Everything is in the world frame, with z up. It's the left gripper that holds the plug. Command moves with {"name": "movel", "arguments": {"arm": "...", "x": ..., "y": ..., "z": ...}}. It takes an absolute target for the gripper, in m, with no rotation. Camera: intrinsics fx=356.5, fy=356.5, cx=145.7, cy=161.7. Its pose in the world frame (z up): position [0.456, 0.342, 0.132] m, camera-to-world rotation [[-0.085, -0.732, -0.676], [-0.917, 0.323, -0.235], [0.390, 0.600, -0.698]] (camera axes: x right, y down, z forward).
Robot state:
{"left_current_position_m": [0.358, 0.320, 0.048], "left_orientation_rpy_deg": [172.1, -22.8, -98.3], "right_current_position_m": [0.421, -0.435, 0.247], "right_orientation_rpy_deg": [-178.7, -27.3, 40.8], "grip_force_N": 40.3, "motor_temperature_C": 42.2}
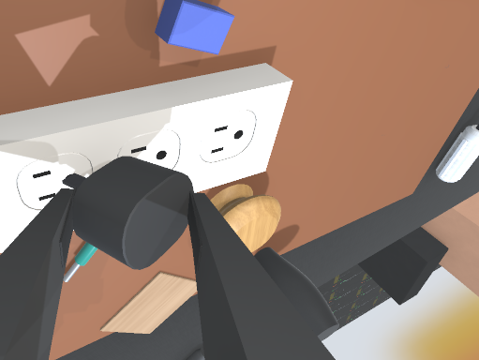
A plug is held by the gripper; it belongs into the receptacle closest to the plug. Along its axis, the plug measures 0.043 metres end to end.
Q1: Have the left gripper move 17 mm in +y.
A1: {"name": "movel", "arguments": {"arm": "left", "x": 0.358, "y": 0.337, "z": 0.048}}
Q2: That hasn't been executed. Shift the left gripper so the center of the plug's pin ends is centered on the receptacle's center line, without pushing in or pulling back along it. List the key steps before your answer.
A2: Now at [0.358, 0.320, 0.048]
Move by [0.001, 0.009, 0.000]
x: 0.358 + 0.001 = 0.359
y: 0.320 + 0.009 = 0.329
z: 0.048 + 0.000 = 0.048
Answer: {"name": "movel", "arguments": {"arm": "left", "x": 0.359, "y": 0.329, "z": 0.048}}
